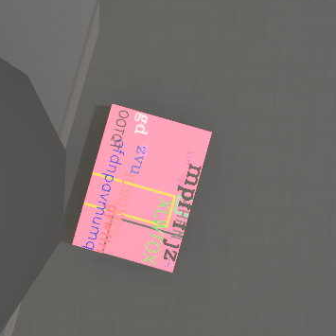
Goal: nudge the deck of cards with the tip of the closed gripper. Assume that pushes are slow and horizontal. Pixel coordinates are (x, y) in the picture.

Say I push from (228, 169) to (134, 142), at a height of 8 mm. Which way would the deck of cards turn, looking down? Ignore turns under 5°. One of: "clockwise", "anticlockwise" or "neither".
anticlockwise
